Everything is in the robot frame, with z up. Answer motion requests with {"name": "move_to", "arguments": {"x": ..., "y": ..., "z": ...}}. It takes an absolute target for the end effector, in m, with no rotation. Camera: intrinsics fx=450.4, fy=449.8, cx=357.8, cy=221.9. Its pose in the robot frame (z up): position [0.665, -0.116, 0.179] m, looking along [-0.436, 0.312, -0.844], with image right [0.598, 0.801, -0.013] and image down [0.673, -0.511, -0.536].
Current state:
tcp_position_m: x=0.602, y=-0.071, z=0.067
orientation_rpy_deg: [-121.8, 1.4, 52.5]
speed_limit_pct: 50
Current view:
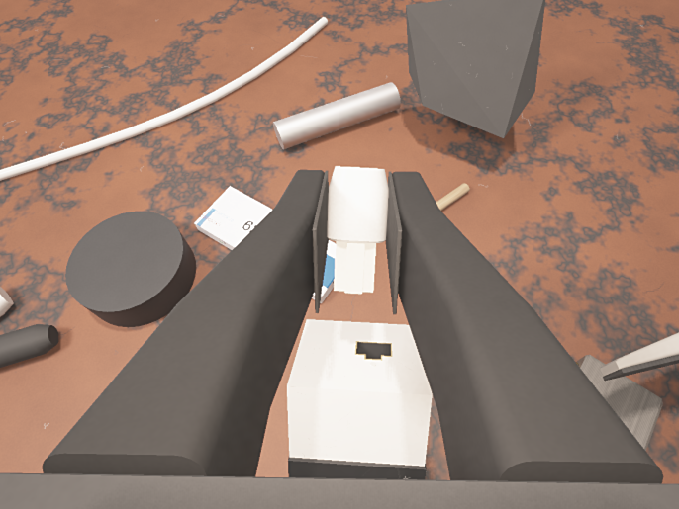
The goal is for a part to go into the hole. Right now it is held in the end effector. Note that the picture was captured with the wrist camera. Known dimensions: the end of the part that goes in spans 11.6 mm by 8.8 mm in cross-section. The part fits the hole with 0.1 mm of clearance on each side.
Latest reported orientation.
[-121.8, 1.4, 52.5]

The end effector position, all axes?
x=0.602, y=-0.071, z=0.067

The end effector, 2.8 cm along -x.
{"name": "move_to", "arguments": {"x": 0.574, "y": -0.071, "z": 0.067}}

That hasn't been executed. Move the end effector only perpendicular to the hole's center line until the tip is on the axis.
{"name": "move_to", "arguments": {"x": 0.600, "y": -0.060, "z": 0.060}}
